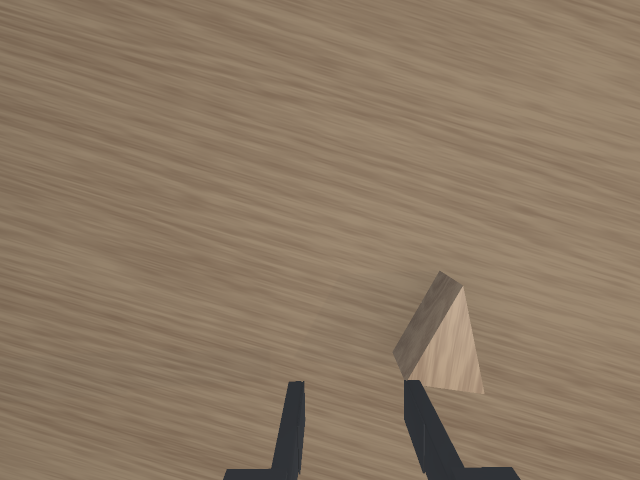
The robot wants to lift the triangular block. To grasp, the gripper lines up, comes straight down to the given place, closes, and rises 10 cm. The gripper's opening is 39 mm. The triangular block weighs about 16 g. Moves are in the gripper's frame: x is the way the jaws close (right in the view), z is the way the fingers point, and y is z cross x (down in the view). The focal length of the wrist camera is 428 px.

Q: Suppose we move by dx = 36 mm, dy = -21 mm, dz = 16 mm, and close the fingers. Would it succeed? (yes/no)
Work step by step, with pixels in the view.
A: Open fingertips: [391, 336] and [483, 335]
Their height above the table: 32 mm
Way in: clear.
The fingers overlap it by 5 mm from their tips.
Width at the pads: 23 mm
Once gripped, the pads press on it about 20° from head-on.
Weight: about 16 g
Center of mass: [439, 340], 6 mm horizontally from the middle of where it's gripped
The pads can hold that.
Answer: yes

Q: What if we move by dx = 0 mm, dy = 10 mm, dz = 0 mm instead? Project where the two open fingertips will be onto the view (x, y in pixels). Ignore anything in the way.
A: [304, 425] and [403, 424]

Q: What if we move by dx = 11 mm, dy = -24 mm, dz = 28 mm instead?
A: [331, 321] and [417, 320]
